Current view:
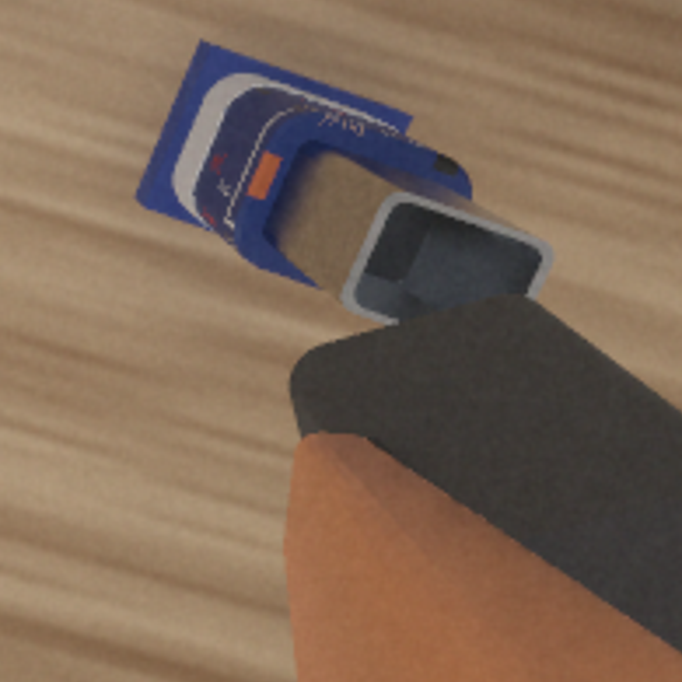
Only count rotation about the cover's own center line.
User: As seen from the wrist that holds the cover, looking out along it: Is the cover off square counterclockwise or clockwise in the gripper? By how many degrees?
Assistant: 19 degrees counterclockwise
